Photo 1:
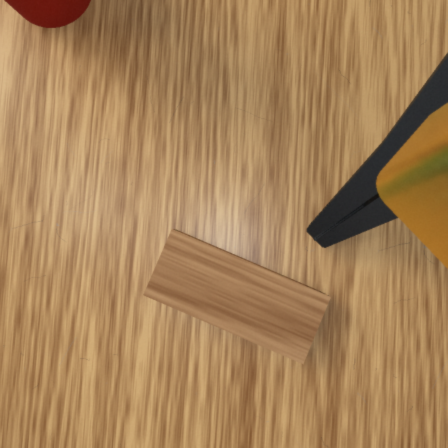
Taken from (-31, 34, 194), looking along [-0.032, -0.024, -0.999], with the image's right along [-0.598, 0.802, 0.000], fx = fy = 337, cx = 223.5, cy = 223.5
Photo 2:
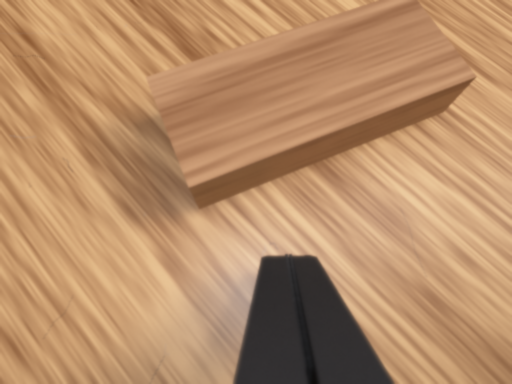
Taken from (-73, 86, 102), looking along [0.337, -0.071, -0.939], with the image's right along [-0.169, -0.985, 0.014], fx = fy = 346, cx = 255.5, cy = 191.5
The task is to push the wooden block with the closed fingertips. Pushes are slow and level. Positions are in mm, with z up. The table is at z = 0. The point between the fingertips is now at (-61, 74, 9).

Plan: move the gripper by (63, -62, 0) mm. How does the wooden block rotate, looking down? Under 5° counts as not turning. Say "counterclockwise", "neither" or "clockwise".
counterclockwise
